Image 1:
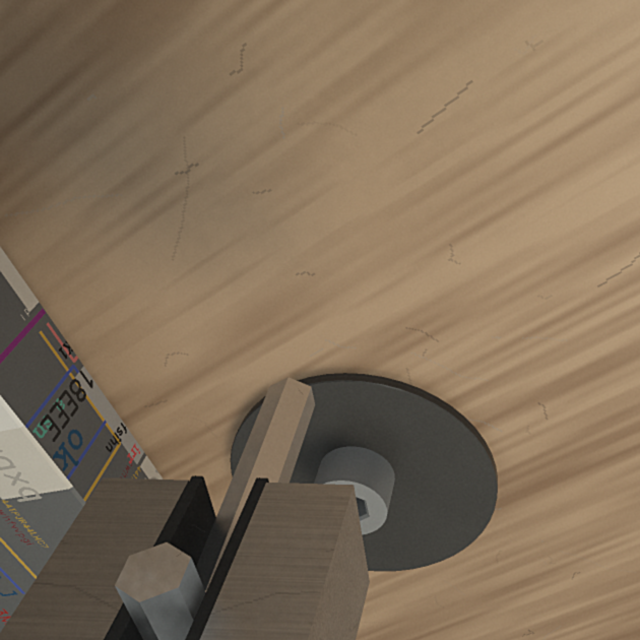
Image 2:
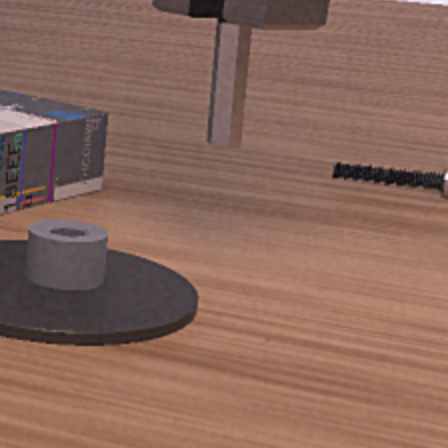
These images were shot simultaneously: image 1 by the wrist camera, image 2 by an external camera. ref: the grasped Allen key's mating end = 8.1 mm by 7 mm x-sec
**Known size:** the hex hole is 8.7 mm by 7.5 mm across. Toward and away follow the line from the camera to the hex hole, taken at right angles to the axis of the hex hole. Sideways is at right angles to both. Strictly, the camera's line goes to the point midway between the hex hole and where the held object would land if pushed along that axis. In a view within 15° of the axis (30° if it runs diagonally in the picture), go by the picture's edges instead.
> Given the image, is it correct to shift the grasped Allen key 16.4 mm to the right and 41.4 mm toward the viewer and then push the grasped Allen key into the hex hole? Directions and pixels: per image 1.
Not yet. That move goes the wrong way. Shift the grasped Allen key 16.4 mm to the right and 41.4 mm away from the viewer. Then guide it straight in.
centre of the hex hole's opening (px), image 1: (347, 508)
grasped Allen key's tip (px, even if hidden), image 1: (293, 393)
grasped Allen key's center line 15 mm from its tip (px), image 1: (270, 456)
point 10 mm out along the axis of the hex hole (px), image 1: (338, 543)
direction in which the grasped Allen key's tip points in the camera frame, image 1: [0.03, -0.65, 0.76]
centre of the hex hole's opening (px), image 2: (68, 230)
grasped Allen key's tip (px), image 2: (223, 145)
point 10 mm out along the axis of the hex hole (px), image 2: (72, 186)
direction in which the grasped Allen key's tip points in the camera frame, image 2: [-0.02, 0.96, 0.29]
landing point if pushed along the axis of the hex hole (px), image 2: (216, 209)
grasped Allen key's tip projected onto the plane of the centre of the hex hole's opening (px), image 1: (314, 341)

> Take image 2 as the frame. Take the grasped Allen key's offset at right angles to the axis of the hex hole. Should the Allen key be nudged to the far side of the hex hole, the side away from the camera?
No
